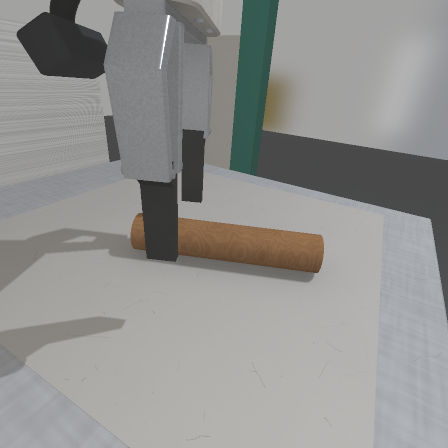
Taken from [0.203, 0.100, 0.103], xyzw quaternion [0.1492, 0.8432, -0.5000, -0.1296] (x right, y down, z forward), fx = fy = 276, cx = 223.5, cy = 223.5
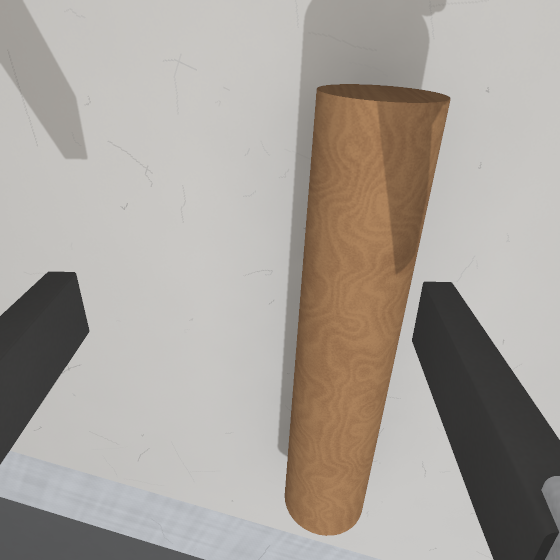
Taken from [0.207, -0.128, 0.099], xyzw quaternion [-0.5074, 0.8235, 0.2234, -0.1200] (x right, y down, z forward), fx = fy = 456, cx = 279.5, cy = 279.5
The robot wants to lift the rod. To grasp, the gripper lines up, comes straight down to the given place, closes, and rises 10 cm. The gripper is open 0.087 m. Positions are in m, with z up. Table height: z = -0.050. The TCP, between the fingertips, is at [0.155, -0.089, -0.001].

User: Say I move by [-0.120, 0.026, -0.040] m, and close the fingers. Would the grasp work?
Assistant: Yes

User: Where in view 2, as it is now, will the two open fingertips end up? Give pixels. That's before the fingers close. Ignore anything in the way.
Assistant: [238, 473] and [427, 480]

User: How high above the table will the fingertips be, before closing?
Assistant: 0.009 m
